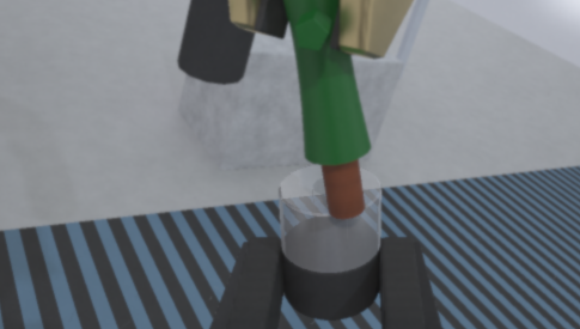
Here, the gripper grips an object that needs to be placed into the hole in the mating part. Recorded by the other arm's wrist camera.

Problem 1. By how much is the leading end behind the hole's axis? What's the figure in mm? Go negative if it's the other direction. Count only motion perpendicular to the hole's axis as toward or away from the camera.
-11
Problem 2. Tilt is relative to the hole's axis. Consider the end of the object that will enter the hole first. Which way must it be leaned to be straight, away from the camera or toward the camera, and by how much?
Away from the camera, 3°
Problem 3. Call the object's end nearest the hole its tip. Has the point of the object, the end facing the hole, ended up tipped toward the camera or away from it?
Toward the camera
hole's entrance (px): (330, 186)
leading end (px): (347, 209)
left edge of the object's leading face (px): (328, 212)
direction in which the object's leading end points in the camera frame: [0.13, 0.94, 0.30]
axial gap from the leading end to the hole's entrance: 1 mm
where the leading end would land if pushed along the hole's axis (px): (347, 217)
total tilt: 8°
